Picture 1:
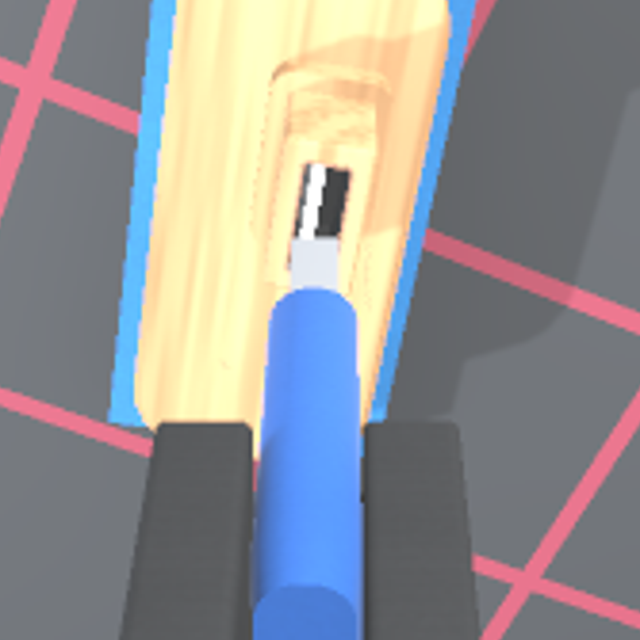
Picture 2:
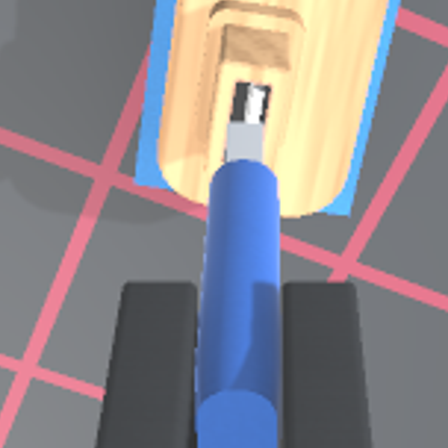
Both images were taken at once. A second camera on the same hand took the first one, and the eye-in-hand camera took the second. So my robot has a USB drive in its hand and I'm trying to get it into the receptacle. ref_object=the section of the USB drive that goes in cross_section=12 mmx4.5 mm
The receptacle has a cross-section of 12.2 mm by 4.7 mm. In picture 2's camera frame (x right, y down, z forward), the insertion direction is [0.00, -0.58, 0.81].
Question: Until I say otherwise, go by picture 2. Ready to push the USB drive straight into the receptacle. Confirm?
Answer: No. Roll the USB drive 9.6° clockwise, as seen from its back end. Move the USB drive 1.2 mm farther from the camera. Then guide it straight in.
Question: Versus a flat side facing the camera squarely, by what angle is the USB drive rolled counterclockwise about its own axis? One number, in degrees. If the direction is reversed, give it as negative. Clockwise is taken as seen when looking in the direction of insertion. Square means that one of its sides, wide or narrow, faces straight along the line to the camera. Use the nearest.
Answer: 2.2
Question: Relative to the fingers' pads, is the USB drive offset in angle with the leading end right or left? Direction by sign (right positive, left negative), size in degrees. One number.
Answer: 0.0
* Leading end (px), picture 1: x=315, y=293
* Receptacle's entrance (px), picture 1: x=319, y=221
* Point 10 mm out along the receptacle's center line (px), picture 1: x=317, y=266
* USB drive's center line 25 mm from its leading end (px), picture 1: x=311, y=434
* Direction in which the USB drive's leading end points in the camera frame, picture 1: [0.00, -0.58, 0.82]
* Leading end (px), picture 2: x=246, y=164
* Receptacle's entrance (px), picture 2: x=246, y=125
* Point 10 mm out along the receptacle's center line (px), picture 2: x=245, y=160
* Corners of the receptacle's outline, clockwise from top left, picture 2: x=236, y=80, x=271, y=86, x=256, y=167, x=222, y=162
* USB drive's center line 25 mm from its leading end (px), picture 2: x=242, y=274
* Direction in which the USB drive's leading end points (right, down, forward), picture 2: [0.00, -0.59, 0.81]
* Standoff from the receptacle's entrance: 13.4 mm
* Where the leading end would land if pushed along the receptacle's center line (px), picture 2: x=247, y=117
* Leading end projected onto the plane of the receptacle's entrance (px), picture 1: x=317, y=231
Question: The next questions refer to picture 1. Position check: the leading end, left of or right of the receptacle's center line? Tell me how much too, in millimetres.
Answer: 0.1 mm left
